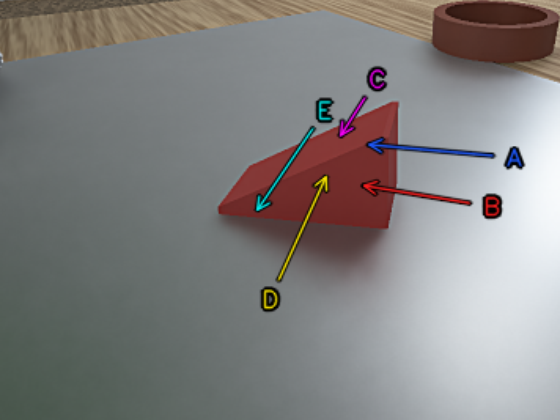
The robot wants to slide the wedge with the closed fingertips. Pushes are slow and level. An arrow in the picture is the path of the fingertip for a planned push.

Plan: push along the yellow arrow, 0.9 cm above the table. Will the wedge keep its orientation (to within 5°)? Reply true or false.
false
